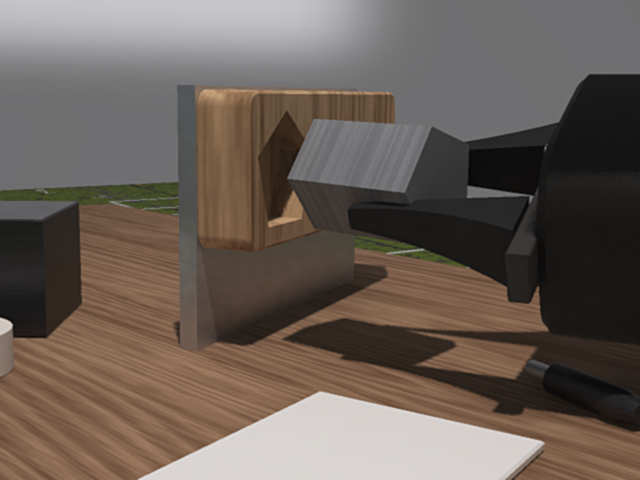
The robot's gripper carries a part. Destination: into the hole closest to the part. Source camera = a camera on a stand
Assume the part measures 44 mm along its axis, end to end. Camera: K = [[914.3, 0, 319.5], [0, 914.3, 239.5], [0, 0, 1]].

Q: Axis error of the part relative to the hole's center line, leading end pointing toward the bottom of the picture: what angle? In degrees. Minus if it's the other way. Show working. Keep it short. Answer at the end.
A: Leading end at [325, 172]
30 mm back along its center line: [401, 181]
If it were straight, that would be at [413, 177]
The difference has a component of 4.4 px toward the bottom of the picture
At about 3.26 px/mm, that's 4.4 / 3.26 = 1.3 mm
Its tail end leans asin(1.3 / 30) = 2° that way, so its leading end points toward the top of the picture
So: -2

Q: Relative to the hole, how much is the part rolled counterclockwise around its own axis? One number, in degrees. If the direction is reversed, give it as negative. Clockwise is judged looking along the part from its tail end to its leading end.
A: 20

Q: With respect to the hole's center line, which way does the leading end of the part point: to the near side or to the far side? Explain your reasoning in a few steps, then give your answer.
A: If it were straight, the part would be seen about 66° from end-on
It's seen about 51° from end-on
Its tail end leans 66 - 51 = 15° to the near side, so its leading end points to the far side
So: Far side

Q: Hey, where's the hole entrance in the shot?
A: [286, 172]

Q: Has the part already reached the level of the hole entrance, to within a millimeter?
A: No

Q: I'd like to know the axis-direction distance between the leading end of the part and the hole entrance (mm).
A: 14.9

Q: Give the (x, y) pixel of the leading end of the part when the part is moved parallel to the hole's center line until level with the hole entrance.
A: [284, 170]
